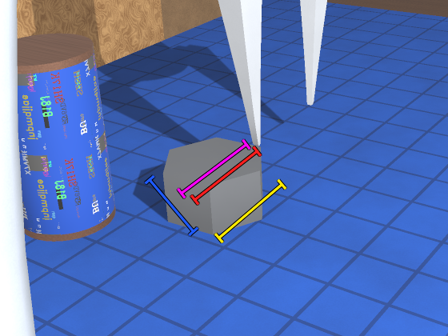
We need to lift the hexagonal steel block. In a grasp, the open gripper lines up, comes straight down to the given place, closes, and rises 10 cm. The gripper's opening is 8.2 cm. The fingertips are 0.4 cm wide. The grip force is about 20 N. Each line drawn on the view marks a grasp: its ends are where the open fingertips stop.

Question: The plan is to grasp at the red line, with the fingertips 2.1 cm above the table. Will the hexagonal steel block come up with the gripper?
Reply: No.
